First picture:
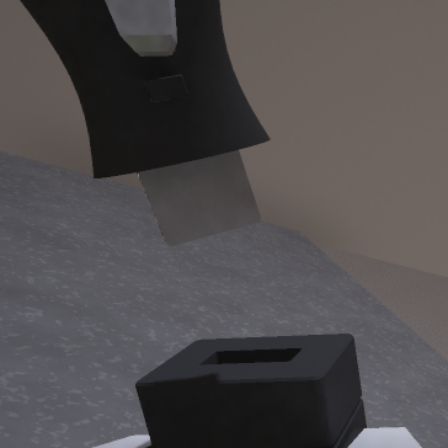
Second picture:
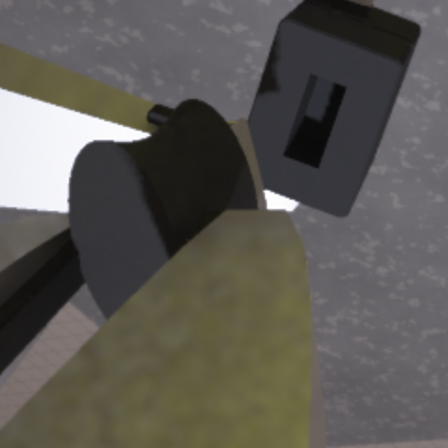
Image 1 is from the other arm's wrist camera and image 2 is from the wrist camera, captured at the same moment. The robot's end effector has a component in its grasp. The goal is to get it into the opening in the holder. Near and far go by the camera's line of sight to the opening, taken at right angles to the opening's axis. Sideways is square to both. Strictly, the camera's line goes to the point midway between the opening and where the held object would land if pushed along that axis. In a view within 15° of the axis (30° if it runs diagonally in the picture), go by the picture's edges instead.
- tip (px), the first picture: (214, 231)
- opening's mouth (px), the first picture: (252, 356)
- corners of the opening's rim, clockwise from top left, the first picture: (199, 364), (216, 351), (302, 347), (290, 361)
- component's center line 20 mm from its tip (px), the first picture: (157, 77)
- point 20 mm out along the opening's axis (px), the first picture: (226, 229)
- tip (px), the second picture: (243, 165)
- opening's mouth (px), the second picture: (314, 121)
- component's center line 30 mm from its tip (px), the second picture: (129, 242)
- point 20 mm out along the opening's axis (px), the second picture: (279, 173)
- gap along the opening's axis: 20.5 mm
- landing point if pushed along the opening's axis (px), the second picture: (284, 114)
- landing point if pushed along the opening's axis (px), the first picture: (242, 367)
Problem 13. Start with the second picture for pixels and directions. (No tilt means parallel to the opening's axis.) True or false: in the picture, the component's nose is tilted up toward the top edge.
False
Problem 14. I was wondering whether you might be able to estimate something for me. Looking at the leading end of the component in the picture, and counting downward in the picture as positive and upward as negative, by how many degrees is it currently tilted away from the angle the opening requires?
+7.2°
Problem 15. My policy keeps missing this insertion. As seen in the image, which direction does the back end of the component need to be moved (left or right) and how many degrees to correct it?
Right, 4.5 degrees
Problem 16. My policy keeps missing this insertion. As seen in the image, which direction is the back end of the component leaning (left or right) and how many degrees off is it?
Left, 4.5 degrees
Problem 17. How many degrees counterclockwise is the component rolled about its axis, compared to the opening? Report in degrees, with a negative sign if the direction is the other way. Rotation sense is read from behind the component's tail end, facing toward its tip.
+33.6
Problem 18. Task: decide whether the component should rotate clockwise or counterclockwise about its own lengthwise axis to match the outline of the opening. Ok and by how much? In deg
clockwise, 33.6°
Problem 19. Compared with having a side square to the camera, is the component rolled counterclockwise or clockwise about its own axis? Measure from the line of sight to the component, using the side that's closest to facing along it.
clockwise
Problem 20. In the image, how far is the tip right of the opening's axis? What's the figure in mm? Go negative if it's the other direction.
-4.6
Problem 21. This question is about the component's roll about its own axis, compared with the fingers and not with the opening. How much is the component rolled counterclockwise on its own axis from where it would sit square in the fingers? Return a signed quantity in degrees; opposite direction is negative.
+9.2
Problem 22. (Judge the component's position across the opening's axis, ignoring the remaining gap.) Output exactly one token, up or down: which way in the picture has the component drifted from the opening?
up
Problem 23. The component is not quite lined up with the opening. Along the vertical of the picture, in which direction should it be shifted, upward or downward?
Downward
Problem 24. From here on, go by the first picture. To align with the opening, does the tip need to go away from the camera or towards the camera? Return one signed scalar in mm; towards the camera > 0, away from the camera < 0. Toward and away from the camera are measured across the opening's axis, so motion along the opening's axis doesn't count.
-4.4
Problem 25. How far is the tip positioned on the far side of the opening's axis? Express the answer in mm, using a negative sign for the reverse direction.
-4.4
